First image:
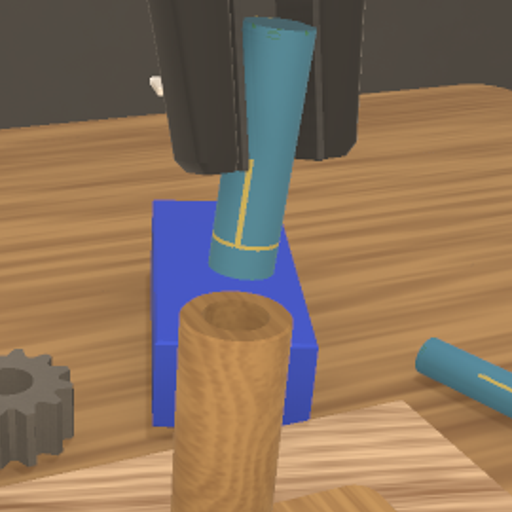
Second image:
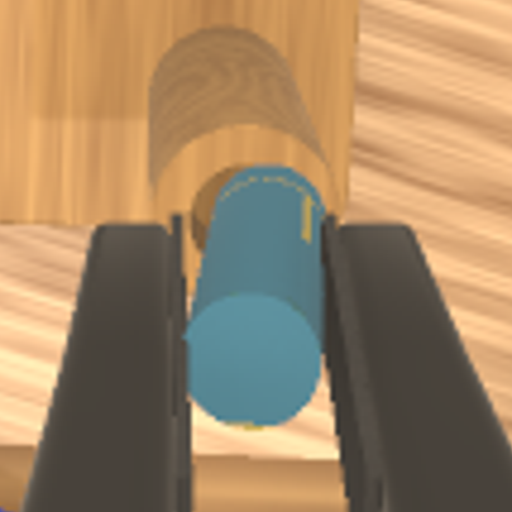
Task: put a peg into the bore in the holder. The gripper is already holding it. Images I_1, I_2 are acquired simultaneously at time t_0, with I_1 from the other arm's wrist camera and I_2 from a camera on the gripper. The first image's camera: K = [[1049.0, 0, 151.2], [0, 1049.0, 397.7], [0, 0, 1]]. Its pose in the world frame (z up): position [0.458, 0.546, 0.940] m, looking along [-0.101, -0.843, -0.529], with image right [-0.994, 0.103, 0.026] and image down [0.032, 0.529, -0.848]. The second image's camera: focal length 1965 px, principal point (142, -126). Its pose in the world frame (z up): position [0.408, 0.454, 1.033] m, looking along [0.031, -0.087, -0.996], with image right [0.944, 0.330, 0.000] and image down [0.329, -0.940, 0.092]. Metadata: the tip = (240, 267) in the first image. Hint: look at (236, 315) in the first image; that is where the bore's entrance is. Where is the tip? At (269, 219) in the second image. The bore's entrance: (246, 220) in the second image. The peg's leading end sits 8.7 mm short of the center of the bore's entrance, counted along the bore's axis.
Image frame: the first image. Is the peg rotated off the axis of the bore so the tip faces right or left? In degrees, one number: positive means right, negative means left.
-4

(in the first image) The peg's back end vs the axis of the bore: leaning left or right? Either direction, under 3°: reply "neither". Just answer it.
Right

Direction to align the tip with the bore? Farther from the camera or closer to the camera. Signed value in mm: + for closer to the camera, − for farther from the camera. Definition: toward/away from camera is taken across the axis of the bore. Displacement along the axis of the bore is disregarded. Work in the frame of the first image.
-2.8

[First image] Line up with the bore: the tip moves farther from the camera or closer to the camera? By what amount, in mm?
2.8 mm farther

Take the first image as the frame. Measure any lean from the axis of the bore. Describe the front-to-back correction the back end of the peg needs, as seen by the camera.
Leaning toward the camera

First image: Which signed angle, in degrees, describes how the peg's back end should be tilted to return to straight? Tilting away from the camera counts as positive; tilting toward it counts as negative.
-4°
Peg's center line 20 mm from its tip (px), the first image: (264, 119)
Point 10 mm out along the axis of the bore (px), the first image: (241, 250)
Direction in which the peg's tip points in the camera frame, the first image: [-0.11, 0.87, 0.47]
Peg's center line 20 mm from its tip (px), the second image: (258, 302)
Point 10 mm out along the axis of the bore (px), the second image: (253, 255)
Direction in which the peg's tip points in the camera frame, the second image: [0.10, -0.11, 0.99]
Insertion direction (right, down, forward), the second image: [0.00, -0.09, 1.00]
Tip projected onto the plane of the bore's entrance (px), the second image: (262, 191)
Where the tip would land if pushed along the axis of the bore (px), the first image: (236, 324)
